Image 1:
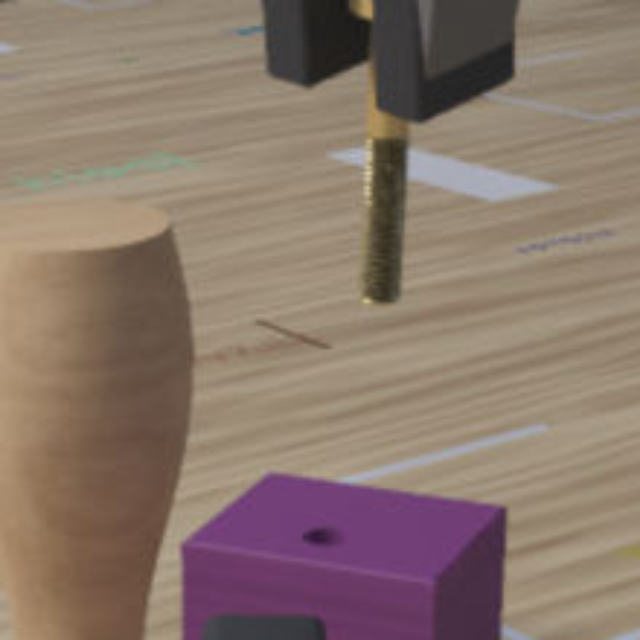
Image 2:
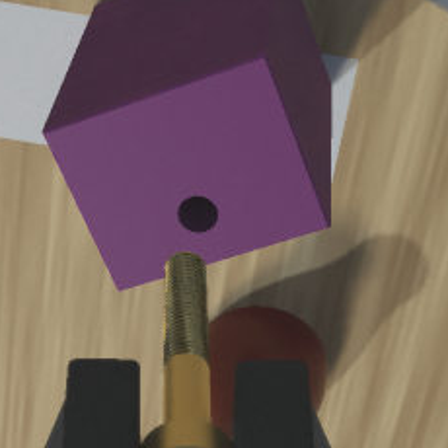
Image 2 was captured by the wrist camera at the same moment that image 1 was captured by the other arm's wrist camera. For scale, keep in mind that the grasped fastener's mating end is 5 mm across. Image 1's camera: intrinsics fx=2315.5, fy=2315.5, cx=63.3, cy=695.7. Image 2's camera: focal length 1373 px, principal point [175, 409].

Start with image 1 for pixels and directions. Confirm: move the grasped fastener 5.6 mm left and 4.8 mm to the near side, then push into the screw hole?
No. Tilt the grasped fastener's back end 6° to the far side, pivoting on its tip. Then make that move, and push it straight in.
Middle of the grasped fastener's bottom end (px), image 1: [379, 298]
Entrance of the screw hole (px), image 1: [326, 536]
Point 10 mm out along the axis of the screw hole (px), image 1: [327, 456]
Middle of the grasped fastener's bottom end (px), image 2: [185, 268]
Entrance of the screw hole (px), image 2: [197, 214]
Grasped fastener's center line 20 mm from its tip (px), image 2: [186, 373]
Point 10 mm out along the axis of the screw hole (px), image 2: [191, 250]
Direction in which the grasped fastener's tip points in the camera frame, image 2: [0.00, -0.63, 0.77]
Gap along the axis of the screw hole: 27.5 mm
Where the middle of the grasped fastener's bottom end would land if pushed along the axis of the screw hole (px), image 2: [204, 165]
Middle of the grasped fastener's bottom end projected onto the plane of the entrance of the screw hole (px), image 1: [373, 522]

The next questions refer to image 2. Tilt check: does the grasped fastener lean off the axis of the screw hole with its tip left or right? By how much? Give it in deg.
6° left
